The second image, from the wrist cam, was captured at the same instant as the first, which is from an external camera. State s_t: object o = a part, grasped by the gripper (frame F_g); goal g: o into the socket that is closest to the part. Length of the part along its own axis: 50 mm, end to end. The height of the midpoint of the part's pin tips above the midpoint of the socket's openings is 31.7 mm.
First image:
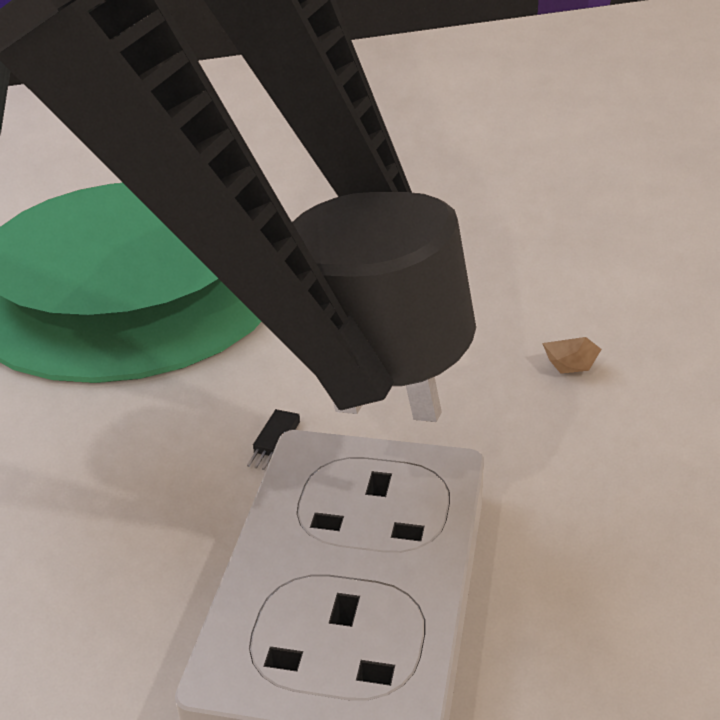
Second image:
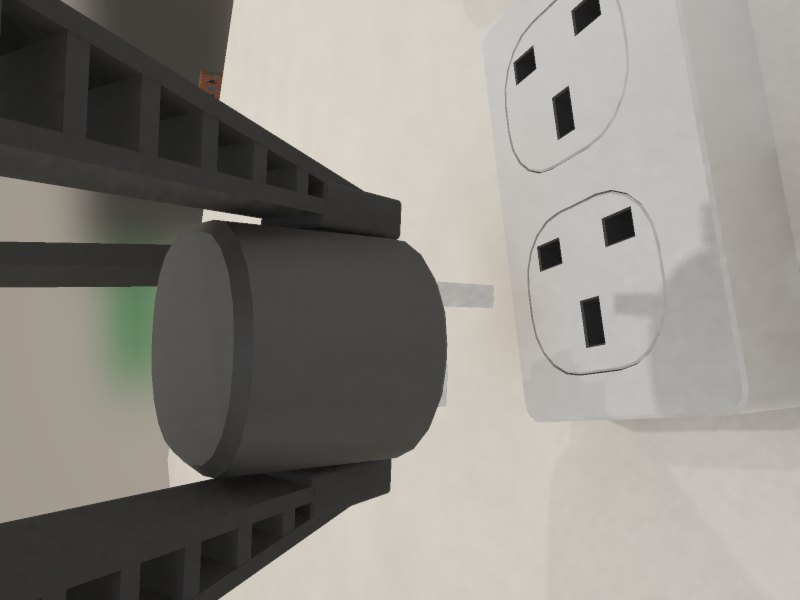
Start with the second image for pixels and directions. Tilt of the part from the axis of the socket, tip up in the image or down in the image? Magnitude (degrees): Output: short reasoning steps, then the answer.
Tip at [443, 345]
30 mm back along its center line: [302, 345]
If it were straight, that would be at [292, 352]
The difference has a component of 8.2 px up in the image
At about 5.84 px/mm, that's 8.2 / 5.84 = 1.4 mm
Its back end leans asin(1.4 / 30) = 3° that way, so its tip points down in the image
=> 3° down
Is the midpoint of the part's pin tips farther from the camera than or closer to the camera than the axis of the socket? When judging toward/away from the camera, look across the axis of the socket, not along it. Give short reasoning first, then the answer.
The second image: tip at [443, 345], socket at [587, 286]
The first image: tip at [401, 390], socket at [373, 502]
Let g be the gap along the axis, d the offset away from the second image's camera, and s the offset downward in the second image
s ≈ 10.9 mm
In the second image it looks 26.8 mm out along the axis: 0.76 g + 0.65 d - 0.03 s = 26.8
In the first image it looks 8.1 mm across the axis (right is positive): 0.94 d + 0.35 s = 8.1
Solving: g = 31.8 mm, d = 4.6 mm
=> farther
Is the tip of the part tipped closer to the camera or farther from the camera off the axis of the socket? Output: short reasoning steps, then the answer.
If it were straight, the part would be seen about 62° from end-on
It's seen about 52° from end-on
Its back end leans 62 - 52 = 10° closer to the camera, so its tip points farther from the camera
=> farther
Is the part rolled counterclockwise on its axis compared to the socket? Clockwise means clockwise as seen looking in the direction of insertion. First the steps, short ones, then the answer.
Across its tip, its midline runs from [441, 404] to [446, 285]
Matched to the socket, that would run from [448, 405] to [438, 286]
So it's rolled about 11° clockwise
=> no
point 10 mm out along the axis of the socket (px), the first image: [372, 475]
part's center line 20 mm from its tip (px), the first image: [386, 328]
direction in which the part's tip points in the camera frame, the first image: [0.20, 0.80, 0.56]
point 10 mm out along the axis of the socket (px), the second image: [548, 286]
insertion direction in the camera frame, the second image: [0.91, -0.02, 0.42]
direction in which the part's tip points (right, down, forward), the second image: [0.83, 0.04, 0.56]
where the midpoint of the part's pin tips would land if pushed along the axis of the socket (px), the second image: [574, 338]
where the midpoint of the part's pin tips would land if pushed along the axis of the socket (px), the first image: [401, 480]
